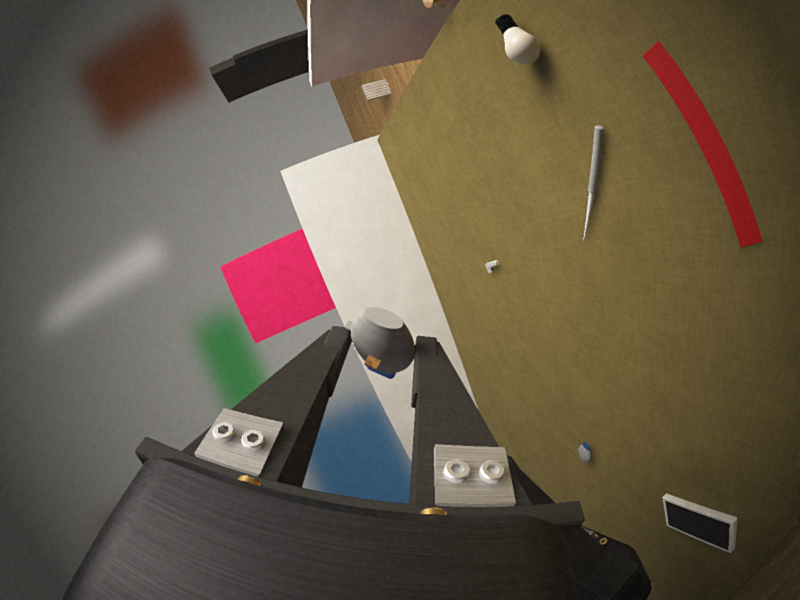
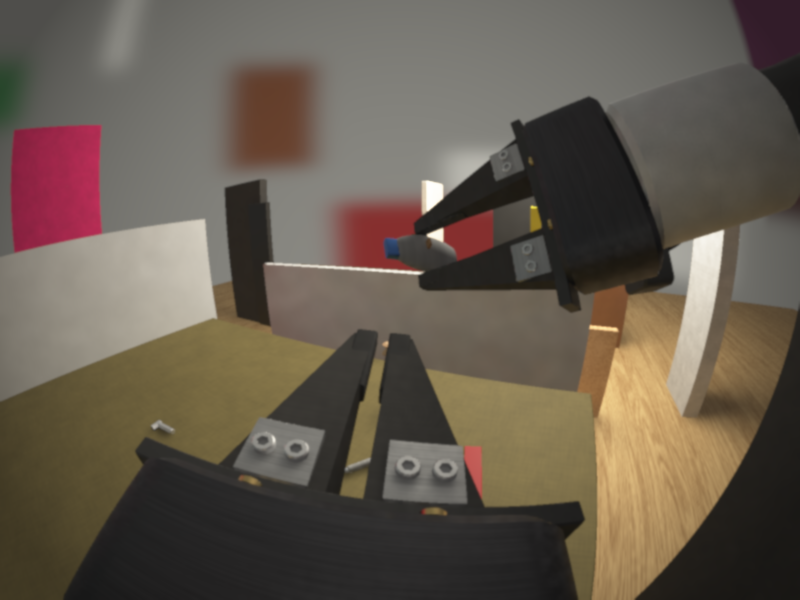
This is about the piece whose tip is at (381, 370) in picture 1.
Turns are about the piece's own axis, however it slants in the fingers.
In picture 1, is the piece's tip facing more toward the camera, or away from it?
Away
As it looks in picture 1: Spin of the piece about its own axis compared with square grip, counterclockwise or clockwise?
Clockwise
